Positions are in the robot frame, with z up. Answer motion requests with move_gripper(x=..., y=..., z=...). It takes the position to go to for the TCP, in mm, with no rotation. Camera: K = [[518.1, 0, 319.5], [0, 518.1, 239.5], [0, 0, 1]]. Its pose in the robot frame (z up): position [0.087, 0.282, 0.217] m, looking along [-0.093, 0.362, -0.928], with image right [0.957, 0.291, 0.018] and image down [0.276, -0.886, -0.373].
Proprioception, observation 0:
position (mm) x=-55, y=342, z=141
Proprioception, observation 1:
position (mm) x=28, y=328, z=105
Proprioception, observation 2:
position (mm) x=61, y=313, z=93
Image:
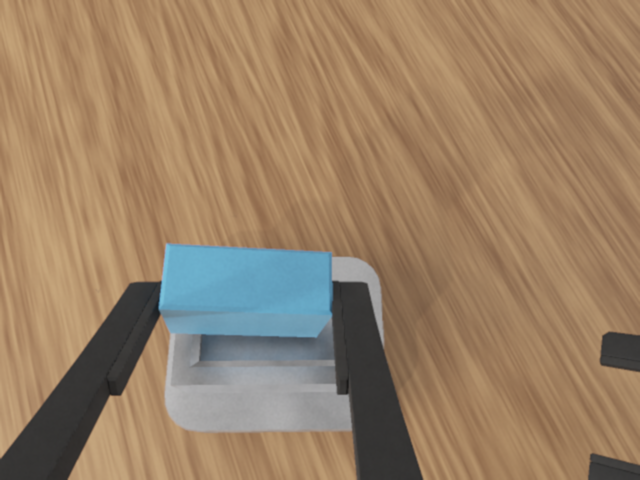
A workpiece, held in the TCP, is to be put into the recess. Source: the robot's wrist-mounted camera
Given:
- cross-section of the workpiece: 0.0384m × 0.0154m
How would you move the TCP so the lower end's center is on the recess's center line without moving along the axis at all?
move_gripper(x=67, y=310, z=93)
